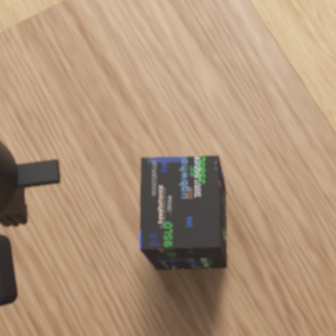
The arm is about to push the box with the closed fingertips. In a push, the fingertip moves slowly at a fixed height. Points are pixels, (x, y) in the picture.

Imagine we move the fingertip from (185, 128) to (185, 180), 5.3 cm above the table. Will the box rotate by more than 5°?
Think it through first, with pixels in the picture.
In the picture, it goes mostly down.
The center of mass is at (186, 215). Projected to the push's height, it's at (184, 211).
The push's line passes through the center of mass.
Pushing down, through the center of mass, slides it with almost no turn.
Answer: No.
